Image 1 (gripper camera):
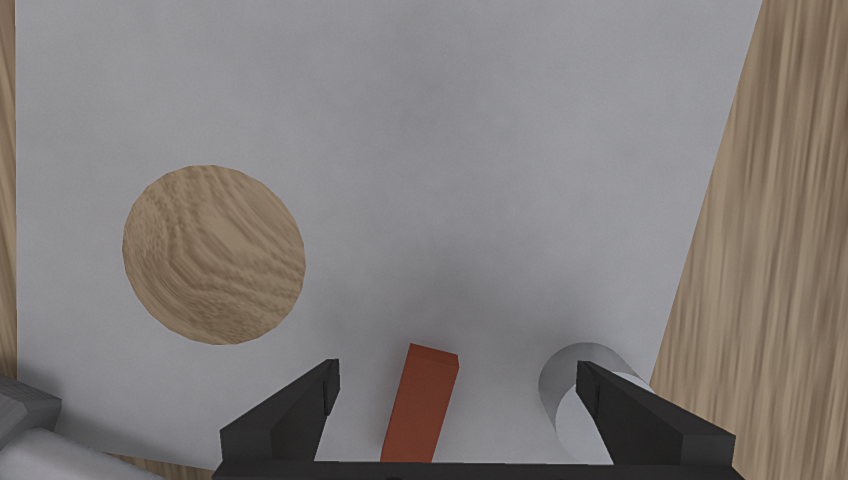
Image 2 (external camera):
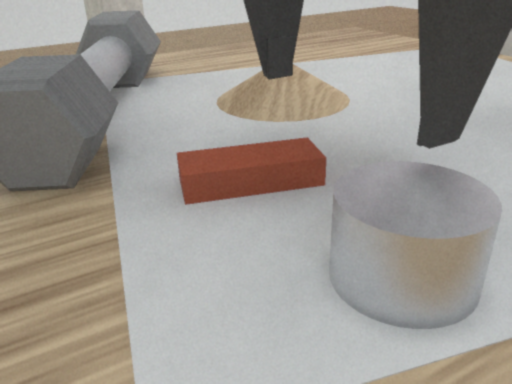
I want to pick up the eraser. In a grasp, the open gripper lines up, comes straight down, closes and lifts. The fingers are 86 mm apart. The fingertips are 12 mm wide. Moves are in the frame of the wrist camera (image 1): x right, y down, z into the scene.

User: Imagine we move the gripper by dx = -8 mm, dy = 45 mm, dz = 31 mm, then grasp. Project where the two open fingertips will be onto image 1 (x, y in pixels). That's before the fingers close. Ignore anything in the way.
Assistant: [336, 452] and [532, 455]

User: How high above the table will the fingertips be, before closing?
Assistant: 9 mm

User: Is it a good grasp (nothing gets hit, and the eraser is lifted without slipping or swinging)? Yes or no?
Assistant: Yes

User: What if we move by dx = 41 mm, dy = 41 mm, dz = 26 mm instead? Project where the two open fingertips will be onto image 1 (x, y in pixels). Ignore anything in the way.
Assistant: [447, 448] and [649, 451]
